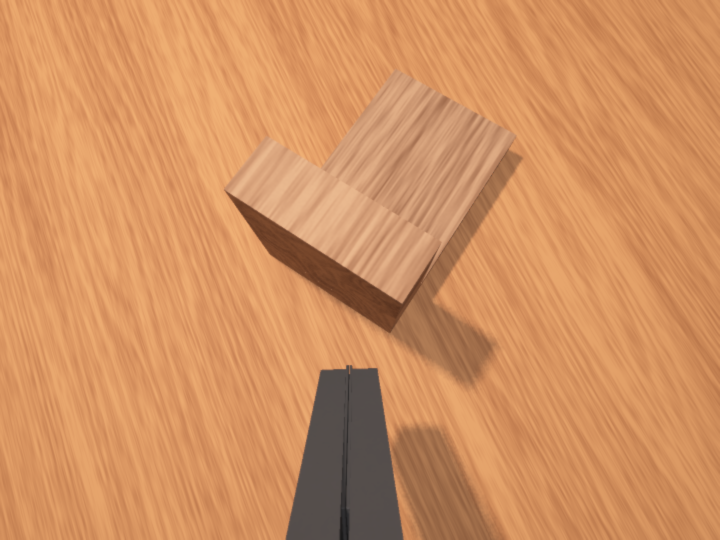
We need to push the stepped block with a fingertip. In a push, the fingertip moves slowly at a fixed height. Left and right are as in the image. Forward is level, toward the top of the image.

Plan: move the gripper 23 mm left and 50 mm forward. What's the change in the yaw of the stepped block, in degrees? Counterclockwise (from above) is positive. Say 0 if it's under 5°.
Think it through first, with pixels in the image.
The push goes from [350, 384] to [273, 211].
In the image, it goes mostly up.
The center of mass is at [370, 214]. Projected to the push's height, it's at [371, 182].
The push's line passes left of the center of mass.
Pushing up, left of the center of mass, turns it clockwise.
Answer: -14

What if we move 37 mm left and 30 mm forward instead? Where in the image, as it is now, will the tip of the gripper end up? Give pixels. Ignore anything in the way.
[221, 275]

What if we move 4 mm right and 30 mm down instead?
[365, 385]

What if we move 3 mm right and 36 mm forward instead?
[361, 257]

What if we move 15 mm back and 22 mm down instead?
[352, 436]
